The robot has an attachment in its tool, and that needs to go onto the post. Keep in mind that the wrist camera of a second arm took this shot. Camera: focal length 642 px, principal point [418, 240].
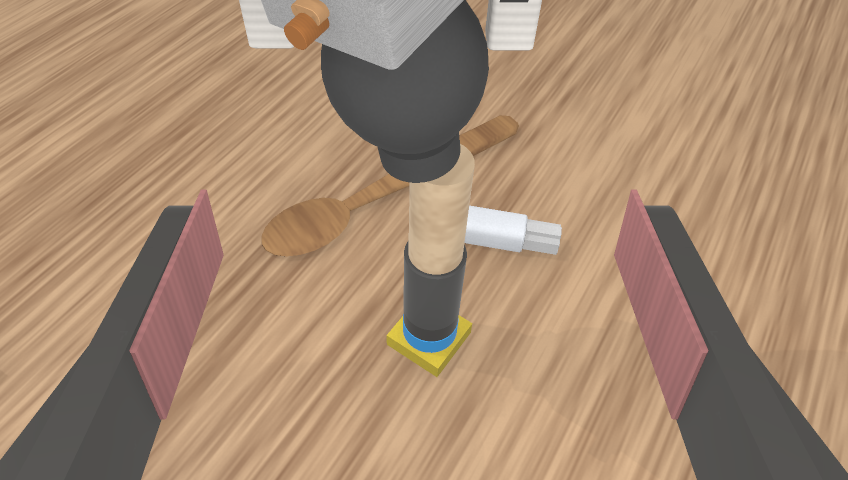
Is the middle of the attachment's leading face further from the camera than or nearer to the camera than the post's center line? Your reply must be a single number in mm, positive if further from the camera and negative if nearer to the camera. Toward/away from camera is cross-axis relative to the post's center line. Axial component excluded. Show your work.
Lower end at [420, 152], post at [442, 161]
Gap along the axis ≈ 2.9 mm
Pushed straight on, it lands at [420, 160]
Its miss has a component of 0.2 px further from the camera
Scale that way ≈ 2.61 px/mm
Offset = 0.2 / 2.61 = 0.1 mm
Final answer: 0.1
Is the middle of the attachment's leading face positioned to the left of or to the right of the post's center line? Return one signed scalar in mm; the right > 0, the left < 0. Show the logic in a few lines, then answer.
Lower end at [420, 152], post at [442, 161]
Gap along the axis ≈ 2.9 mm
Pushed straight on, it lands at [420, 160]
Its miss has a component of 22.4 px to the left
Scale that way ≈ 3.66 px/mm
Offset = 22.4 / 3.66 = 6.1 mm
Final answer: -6.1
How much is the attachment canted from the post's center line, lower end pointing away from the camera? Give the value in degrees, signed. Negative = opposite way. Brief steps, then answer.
Lower end at [420, 152]
30 mm back along its center line: [405, 64]
If it were straight, that would be at [423, 59]
The difference has a component of 4.7 px nearer to the camera
At about 2.67 px/mm, that's 4.7 / 2.67 = 1.8 mm
Its back end leans asin(1.8 / 30) = 3° that way, so its lower end points further from the camera
Final answer: 3
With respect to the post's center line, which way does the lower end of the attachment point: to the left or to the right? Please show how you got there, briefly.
Lower end at [420, 152]
30 mm back along its center line: [405, 64]
If it were straight, that would be at [423, 59]
The difference has a component of 18.2 px to the left
At about 4.3 px/mm, that's 18.2 / 4.3 = 4.2 mm
Its back end leans asin(4.2 / 30) = 8° that way, so its lower end points to the right
Final answer: right
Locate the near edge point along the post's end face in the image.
[441, 185]
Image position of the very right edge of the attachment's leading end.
[460, 150]
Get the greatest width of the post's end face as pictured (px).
64 px
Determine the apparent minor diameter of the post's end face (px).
46 px
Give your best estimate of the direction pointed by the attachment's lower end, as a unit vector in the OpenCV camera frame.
[0.12, 0.57, 0.82]
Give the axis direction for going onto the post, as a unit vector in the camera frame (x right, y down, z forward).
[-0.02, 0.61, 0.79]
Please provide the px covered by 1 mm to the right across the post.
3.7
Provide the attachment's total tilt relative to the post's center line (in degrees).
9°
